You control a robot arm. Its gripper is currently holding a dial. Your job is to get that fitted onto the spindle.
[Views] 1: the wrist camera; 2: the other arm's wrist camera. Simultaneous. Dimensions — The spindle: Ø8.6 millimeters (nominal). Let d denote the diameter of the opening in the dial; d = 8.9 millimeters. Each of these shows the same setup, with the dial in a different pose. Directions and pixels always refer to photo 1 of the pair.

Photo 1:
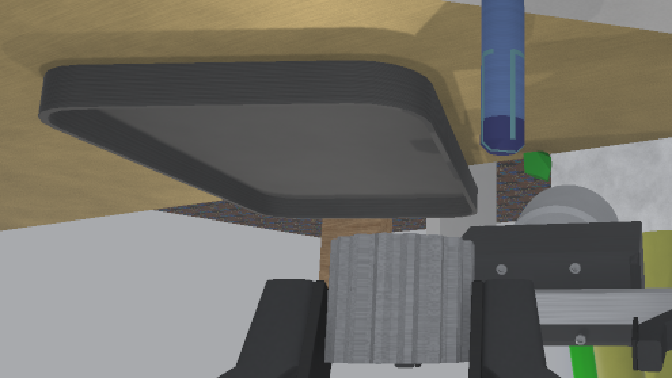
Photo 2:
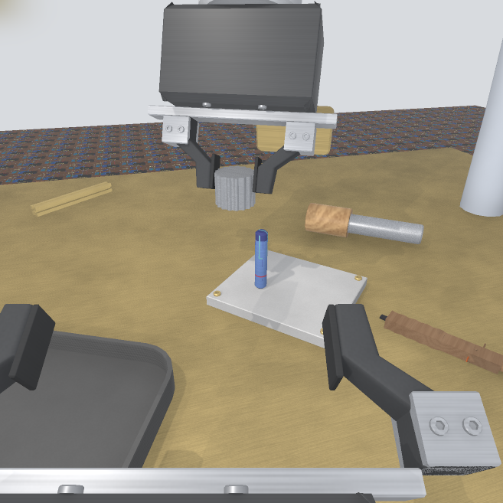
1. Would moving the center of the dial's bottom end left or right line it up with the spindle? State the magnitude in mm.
18 mm right
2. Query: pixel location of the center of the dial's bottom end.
(403, 243)
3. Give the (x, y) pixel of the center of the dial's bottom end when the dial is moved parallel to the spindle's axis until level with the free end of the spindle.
(406, 150)
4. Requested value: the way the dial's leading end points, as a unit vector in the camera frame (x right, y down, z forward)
[0.00, -0.98, 0.21]

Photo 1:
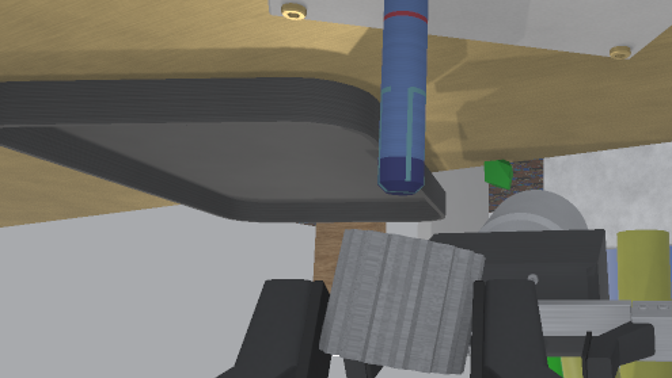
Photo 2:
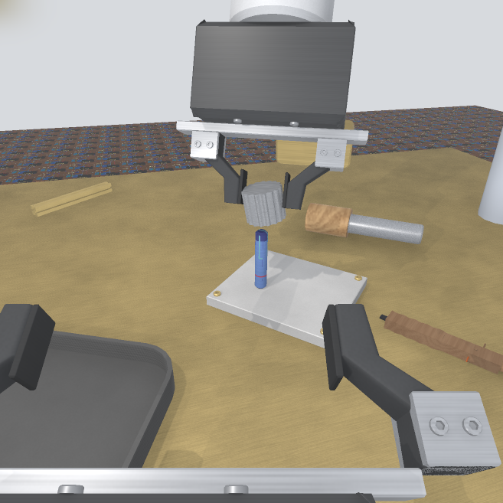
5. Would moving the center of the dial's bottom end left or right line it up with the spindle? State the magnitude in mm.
3 mm left
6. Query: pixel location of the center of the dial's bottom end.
(415, 244)
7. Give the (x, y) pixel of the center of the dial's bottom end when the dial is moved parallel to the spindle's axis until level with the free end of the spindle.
(417, 193)
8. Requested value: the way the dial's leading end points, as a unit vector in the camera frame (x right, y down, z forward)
[0.18, -0.97, 0.18]

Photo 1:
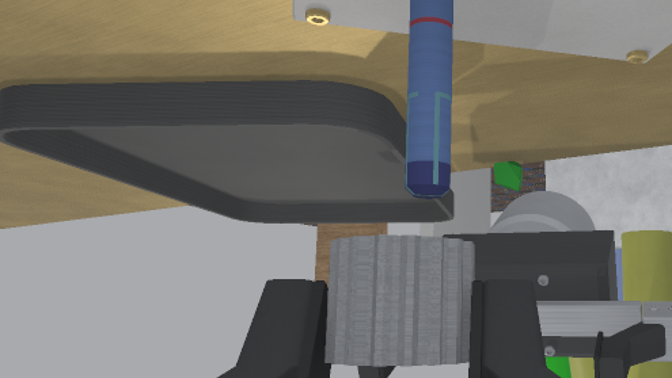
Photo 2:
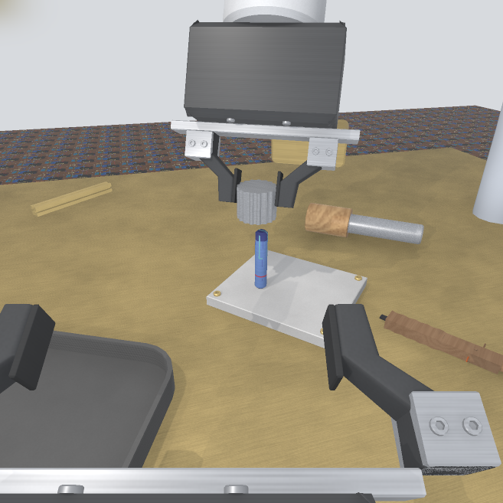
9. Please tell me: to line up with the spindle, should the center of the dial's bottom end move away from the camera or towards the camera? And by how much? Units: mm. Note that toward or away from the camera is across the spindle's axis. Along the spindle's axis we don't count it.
1 mm away
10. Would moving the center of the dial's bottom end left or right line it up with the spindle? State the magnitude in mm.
4 mm right
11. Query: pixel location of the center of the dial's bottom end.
(403, 243)
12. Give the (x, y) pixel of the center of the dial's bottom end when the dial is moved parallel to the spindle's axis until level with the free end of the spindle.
(405, 194)
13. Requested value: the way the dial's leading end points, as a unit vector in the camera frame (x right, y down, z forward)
[0.00, -0.98, 0.18]

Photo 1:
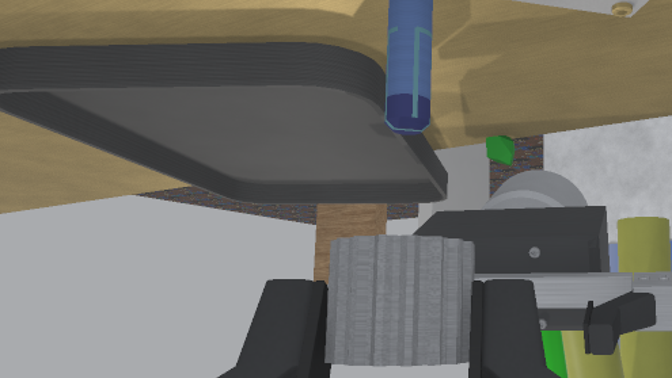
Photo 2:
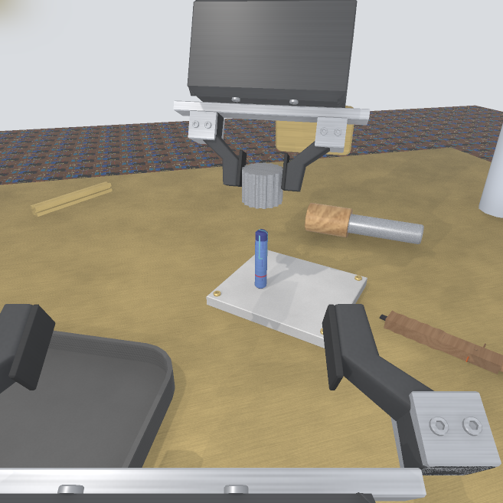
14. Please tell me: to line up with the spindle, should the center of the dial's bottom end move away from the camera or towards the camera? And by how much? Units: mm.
0 mm
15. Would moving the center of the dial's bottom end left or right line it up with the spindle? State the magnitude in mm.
0 mm
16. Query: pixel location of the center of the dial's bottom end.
(403, 243)
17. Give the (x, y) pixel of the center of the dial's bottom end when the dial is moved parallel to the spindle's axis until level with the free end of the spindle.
(407, 131)
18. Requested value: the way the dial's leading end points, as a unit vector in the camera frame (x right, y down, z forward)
[0.00, -0.98, 0.18]

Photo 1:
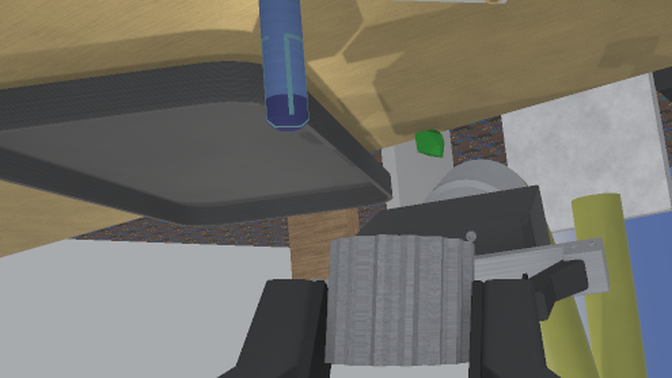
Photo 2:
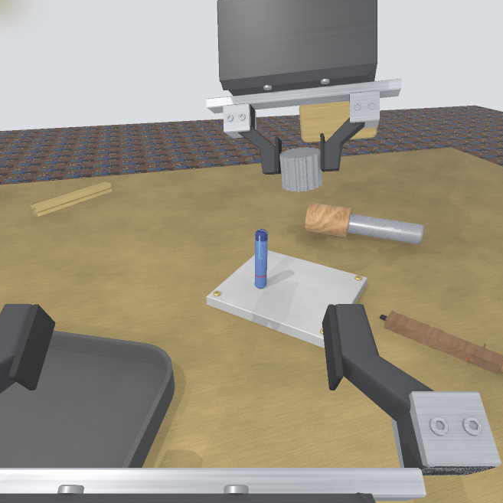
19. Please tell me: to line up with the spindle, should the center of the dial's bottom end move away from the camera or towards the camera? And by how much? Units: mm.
19 mm away
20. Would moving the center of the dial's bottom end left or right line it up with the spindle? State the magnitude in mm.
20 mm left
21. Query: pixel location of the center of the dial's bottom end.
(403, 243)
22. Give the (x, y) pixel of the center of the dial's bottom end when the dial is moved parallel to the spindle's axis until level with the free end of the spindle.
(388, 92)
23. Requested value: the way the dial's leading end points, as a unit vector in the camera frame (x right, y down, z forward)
[0.00, -0.98, 0.18]
